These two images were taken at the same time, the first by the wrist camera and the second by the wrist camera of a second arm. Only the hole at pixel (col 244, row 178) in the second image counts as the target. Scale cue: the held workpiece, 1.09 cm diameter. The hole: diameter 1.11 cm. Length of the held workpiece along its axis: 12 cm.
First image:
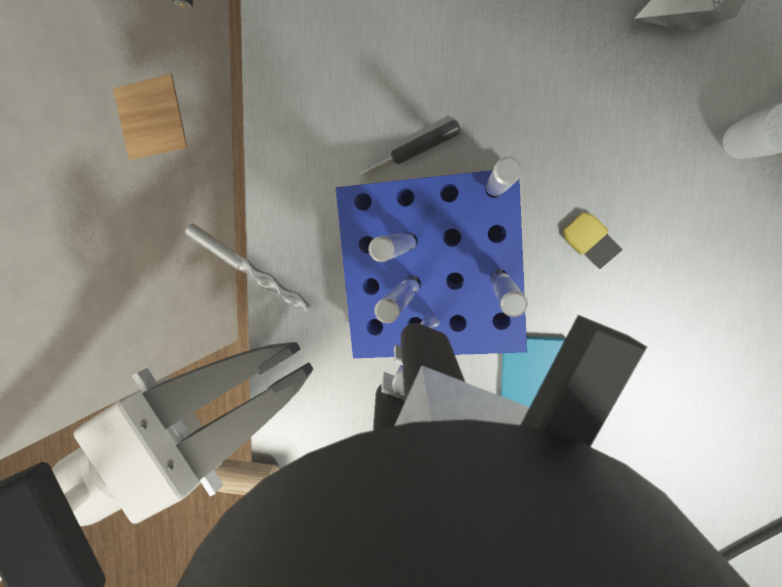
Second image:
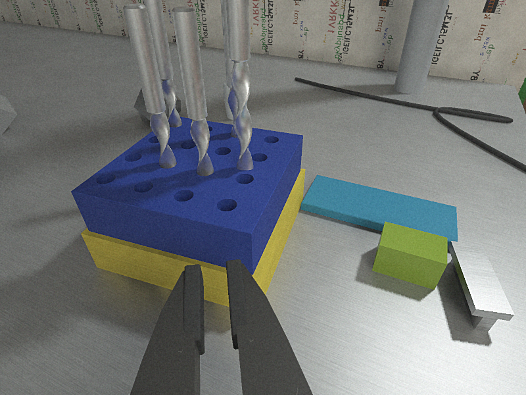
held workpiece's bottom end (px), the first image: (432, 318)
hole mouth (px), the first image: (415, 325)
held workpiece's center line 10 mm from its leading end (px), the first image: (430, 321)
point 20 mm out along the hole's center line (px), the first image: (411, 332)
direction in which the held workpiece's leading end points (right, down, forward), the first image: [0.17, -0.15, 0.97]
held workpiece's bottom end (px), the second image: (244, 168)
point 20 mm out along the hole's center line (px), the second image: (243, 149)
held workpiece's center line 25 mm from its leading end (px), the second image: (243, 132)
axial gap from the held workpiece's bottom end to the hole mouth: 0.1 mm
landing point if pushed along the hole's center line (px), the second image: (244, 168)
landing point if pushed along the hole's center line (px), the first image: (432, 318)

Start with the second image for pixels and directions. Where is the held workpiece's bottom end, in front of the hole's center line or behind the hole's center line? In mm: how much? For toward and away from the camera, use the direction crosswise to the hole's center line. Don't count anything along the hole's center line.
11.7 mm behind

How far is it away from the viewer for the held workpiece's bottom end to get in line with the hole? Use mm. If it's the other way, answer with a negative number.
-11.7

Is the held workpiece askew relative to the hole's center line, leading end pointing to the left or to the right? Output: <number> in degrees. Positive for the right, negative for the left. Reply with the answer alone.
0

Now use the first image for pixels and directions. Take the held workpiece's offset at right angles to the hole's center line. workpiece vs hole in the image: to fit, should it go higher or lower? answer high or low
low

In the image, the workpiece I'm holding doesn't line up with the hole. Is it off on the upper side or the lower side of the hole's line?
upper
